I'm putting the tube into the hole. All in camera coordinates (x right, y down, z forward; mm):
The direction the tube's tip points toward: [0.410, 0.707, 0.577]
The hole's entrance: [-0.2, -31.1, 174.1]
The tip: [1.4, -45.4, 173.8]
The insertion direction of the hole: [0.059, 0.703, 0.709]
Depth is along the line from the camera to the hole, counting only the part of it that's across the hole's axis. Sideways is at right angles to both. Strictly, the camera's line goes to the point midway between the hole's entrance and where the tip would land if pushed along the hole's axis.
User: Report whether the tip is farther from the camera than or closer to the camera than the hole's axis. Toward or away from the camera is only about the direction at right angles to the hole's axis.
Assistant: Farther
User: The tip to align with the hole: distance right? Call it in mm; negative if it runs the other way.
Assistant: -2.5
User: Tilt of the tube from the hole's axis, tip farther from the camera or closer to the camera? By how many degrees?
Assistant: 6.6 deg closer
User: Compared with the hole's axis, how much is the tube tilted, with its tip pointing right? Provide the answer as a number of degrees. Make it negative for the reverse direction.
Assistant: 20.6
